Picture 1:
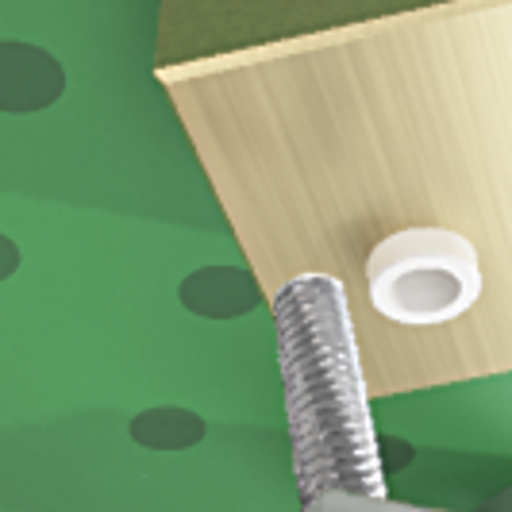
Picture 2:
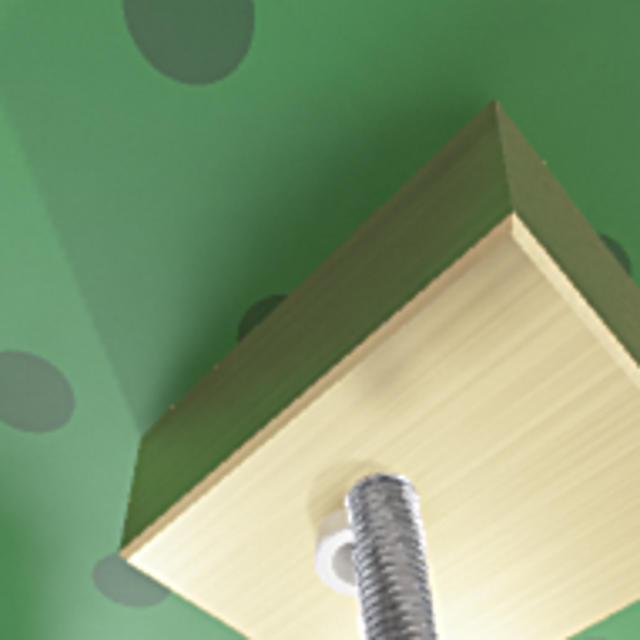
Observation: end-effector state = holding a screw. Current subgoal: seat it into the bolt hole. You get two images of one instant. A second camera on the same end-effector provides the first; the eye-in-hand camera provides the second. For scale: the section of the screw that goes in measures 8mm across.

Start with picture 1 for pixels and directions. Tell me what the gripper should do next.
Tilt the screw's rear end 7 degrees left, pivoting on its tip. Move the screw 13.3 mm right and 10.6 mm to the far side. Then push it straight in.
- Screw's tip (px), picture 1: (307, 295)
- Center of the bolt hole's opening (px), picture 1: (425, 290)
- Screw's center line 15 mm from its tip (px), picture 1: (330, 430)
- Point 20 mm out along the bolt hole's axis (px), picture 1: (448, 466)
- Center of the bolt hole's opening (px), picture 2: (365, 563)
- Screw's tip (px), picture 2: (381, 496)
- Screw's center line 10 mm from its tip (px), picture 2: (391, 566)
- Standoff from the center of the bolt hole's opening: 6.7 mm
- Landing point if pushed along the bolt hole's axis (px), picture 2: (381, 456)
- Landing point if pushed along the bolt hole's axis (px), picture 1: (306, 242)
